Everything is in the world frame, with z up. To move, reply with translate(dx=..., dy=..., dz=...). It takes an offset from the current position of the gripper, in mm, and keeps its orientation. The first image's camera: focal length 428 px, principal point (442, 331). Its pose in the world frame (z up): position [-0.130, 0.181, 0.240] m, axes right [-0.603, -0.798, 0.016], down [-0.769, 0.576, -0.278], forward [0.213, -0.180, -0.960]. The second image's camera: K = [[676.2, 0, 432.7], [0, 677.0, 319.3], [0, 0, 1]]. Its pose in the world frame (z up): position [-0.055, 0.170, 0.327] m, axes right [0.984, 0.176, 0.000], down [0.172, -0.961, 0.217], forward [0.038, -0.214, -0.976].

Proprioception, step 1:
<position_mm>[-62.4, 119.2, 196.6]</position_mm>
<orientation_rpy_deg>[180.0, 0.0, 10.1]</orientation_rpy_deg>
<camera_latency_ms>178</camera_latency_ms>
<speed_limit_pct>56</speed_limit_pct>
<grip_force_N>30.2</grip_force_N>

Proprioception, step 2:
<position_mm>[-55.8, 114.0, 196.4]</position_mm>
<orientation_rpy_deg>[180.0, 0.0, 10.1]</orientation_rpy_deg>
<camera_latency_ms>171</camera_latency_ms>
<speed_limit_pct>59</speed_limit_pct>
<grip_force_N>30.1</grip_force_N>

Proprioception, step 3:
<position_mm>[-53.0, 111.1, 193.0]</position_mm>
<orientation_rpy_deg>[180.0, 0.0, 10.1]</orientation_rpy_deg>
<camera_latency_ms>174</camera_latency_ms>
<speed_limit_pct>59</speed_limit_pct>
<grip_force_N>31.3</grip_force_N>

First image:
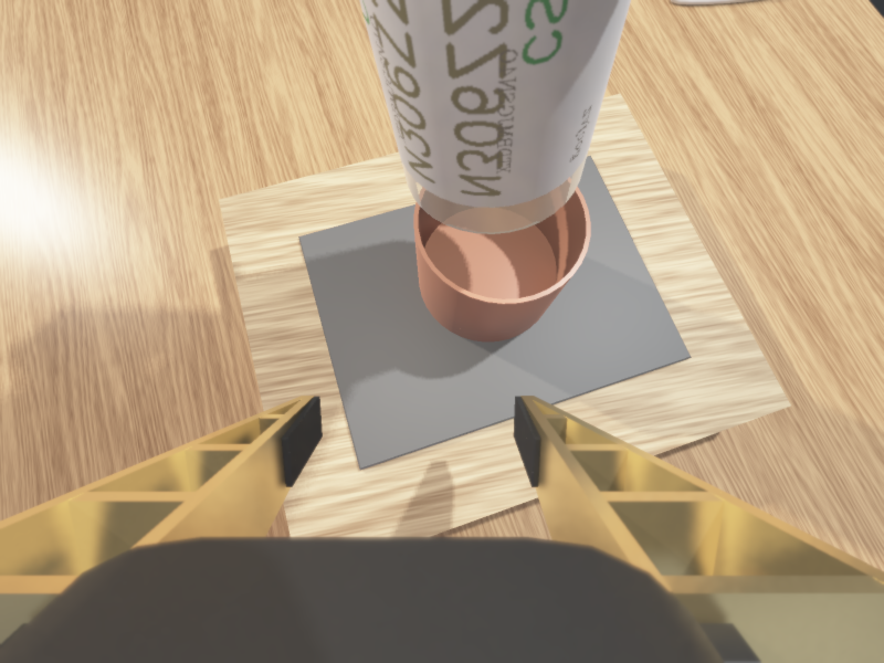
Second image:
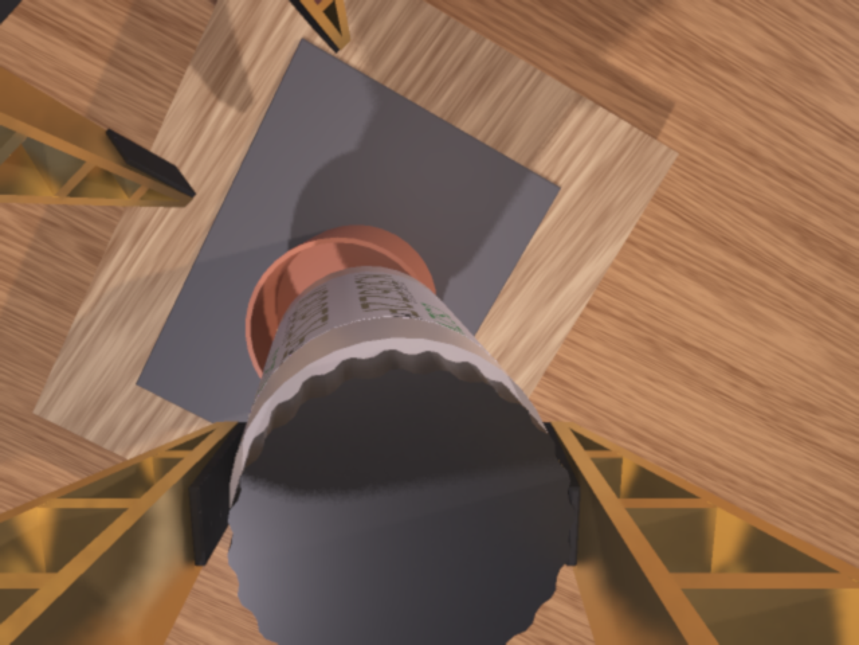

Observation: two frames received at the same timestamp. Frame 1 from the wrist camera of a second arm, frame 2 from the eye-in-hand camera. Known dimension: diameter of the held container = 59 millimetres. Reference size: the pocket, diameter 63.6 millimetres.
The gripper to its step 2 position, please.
translate(dx=-2.8, dy=2.9, dz=3.4)
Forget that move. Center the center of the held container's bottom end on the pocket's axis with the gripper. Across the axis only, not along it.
translate(dx=-11.2, dy=0.7, dz=0.0)
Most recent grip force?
31.3 N
